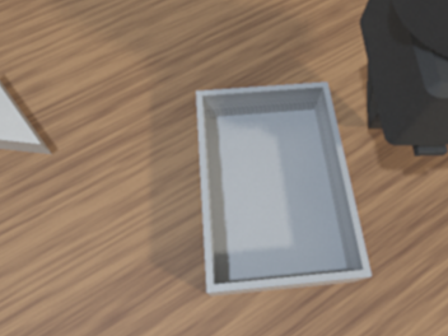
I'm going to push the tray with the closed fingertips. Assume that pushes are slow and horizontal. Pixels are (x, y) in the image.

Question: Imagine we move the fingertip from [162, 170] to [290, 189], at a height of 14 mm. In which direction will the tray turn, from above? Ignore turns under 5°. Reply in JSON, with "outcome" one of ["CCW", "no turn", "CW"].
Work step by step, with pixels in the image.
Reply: In the image, it goes mostly right.
The center of mass is at [271, 185].
The push's line passes through the center of mass.
Pushing right, through the center of mass, slides it with almost no turn.
Answer: {"outcome": "no turn"}
